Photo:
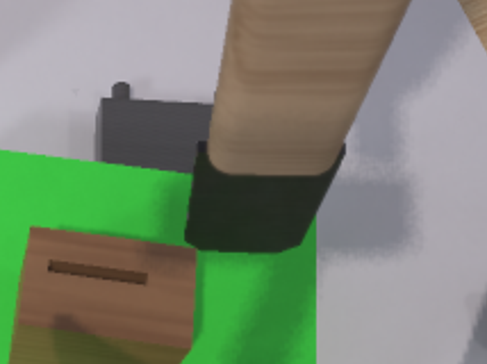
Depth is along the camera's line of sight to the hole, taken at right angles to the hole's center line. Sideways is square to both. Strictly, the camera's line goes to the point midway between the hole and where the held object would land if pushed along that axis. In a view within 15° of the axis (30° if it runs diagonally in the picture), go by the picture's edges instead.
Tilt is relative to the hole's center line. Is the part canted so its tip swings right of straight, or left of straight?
Right
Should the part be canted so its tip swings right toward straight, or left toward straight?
Left
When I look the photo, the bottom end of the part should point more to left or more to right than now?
left
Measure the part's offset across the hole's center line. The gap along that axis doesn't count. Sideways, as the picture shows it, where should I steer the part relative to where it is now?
Further left
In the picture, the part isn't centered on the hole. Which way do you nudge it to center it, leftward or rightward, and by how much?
Leftward, 27.1 mm
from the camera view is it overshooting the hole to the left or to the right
to the right
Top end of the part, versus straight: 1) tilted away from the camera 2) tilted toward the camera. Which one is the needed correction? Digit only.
1
